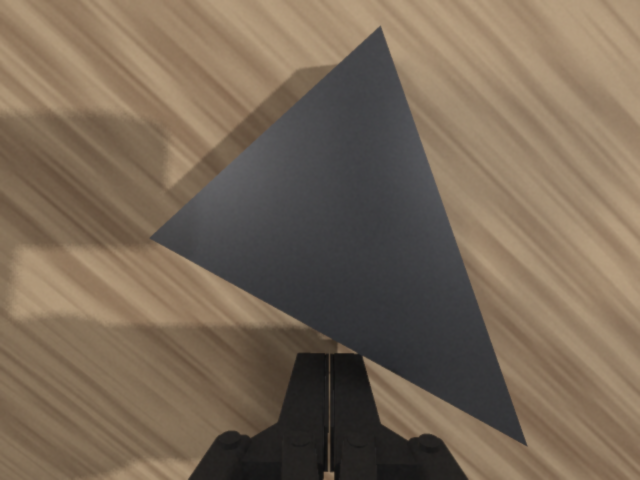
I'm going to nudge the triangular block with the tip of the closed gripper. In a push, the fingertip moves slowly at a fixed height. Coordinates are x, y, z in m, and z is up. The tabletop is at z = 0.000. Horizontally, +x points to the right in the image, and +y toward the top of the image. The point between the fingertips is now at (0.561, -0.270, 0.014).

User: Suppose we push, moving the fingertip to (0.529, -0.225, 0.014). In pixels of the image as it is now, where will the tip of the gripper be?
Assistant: (225, 235)

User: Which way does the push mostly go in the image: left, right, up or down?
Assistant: up

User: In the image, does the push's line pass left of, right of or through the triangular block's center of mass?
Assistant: Left of it

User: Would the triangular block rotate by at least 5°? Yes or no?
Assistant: Yes

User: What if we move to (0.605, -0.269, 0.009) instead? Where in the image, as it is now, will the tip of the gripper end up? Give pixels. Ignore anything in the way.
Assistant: (463, 363)

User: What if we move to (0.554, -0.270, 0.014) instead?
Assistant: (307, 370)
